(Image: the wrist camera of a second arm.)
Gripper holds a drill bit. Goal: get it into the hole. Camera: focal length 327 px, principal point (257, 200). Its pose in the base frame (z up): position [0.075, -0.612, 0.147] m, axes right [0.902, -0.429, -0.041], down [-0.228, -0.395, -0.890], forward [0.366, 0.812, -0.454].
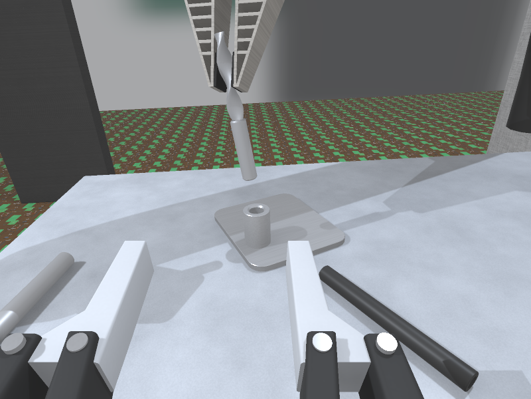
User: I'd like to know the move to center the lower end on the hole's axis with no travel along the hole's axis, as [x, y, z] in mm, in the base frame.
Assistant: [3.9, 1.0, 0.0]

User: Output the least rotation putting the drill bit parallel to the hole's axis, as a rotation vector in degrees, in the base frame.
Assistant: [6, 7, 0]

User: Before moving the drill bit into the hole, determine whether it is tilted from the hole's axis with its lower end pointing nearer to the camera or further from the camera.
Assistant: nearer

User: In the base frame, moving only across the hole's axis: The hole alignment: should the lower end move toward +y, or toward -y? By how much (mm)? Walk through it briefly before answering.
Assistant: Move to the right ≈ 3.2 mm, along [0.92, -0.40, 0.00]
Move further from the camera ≈ 2.4 mm, along [0.40, 0.92, 0.00]
y: 3.2 × -0.4 + 2.4 × 0.92 = 0.9 mm
Final answer: +y, 0.9 mm

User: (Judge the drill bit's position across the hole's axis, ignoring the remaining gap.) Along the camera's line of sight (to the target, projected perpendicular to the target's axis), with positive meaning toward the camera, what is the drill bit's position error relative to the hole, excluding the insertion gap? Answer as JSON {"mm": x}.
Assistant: {"mm": 2.4}

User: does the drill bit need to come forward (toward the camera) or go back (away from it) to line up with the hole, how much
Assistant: back, 2.4 mm

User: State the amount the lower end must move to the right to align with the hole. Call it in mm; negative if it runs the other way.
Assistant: 3.2

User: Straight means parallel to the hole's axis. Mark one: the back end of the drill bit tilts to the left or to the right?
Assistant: left

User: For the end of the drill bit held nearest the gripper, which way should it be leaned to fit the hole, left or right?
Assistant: right

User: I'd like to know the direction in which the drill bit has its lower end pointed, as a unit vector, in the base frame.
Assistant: [0.12, -0.11, -0.99]

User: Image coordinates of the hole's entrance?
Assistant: (256, 209)

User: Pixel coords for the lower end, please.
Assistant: (250, 178)

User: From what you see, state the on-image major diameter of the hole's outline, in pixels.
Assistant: 15 px

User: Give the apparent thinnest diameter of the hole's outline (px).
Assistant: 7 px

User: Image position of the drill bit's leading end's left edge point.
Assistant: (244, 179)

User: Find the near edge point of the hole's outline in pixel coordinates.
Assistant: (256, 213)

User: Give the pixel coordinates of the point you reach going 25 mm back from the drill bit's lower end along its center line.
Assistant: (242, 143)

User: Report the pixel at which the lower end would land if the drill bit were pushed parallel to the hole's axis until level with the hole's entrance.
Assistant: (252, 211)

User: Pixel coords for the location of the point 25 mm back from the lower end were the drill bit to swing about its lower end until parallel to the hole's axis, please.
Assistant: (248, 143)
